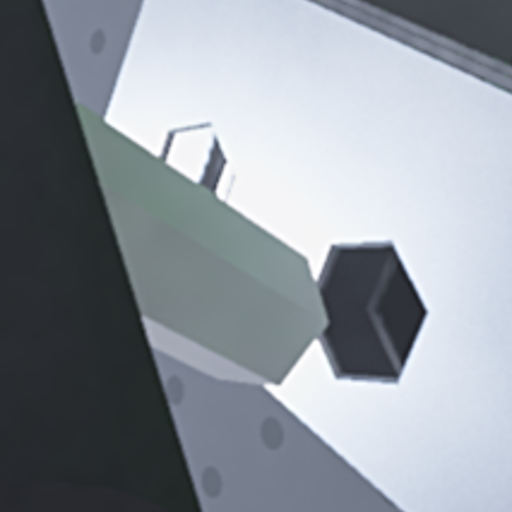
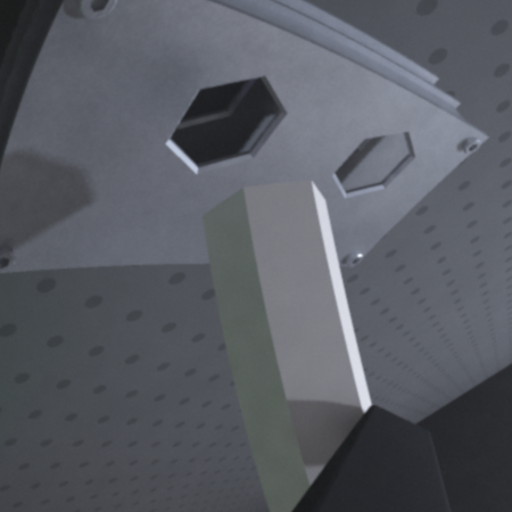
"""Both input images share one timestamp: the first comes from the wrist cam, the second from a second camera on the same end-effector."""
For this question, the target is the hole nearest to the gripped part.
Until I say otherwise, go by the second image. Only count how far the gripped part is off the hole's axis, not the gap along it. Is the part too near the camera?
Yes
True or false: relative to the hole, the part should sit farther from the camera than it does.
True
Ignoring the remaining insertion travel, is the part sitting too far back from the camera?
No.
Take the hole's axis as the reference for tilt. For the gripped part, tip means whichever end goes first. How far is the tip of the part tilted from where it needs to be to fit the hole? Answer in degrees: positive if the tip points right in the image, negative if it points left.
+16.7°
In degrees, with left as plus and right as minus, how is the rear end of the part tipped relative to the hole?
+16.7°
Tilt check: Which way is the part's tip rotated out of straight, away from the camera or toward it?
The tip is rotated 14.3° toward the camera.
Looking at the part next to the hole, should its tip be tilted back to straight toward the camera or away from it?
Its tip should be tilted back away from the camera.
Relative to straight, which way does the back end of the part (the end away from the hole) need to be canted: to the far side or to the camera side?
Camera side
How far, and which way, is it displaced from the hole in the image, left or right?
1.0 mm left
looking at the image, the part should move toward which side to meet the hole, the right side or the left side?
the right side
